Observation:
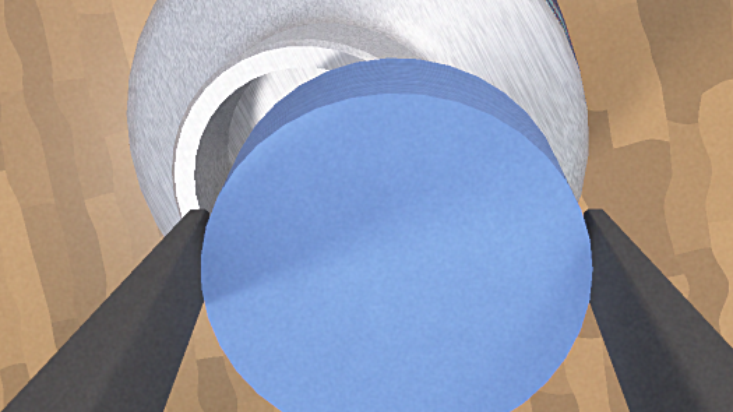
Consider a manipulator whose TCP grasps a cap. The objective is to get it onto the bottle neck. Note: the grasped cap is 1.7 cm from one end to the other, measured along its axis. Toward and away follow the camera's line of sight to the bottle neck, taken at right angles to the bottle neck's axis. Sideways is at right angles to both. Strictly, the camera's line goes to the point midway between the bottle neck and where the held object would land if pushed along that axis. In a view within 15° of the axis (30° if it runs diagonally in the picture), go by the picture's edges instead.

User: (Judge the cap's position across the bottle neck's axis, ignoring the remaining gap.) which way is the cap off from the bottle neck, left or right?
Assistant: right
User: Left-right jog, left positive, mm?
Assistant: 14.8 mm
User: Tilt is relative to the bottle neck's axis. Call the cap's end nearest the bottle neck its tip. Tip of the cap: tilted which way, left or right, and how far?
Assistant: 10° to the left
